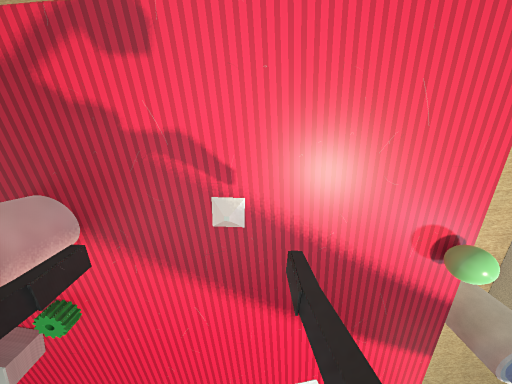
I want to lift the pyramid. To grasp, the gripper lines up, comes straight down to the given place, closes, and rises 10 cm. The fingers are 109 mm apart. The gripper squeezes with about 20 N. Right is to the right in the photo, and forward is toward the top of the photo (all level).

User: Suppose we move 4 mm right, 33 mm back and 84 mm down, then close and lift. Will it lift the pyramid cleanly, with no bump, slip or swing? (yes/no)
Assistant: no

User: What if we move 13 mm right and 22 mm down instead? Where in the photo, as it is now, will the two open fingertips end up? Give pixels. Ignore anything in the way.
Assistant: (136, 233) and (300, 238)

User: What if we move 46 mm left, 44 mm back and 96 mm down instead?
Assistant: (129, 231) and (229, 234)

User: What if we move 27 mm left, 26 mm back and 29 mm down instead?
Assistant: (95, 258) and (243, 262)
